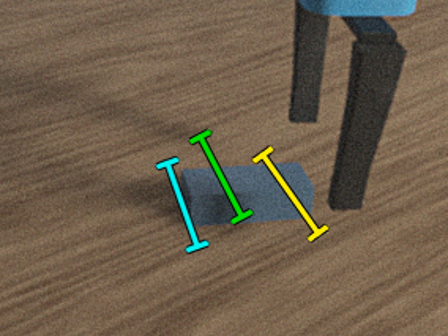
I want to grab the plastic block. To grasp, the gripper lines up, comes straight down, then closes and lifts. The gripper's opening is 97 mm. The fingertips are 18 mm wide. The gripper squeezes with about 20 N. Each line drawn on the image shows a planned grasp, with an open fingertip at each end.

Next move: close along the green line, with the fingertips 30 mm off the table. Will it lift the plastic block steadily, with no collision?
No
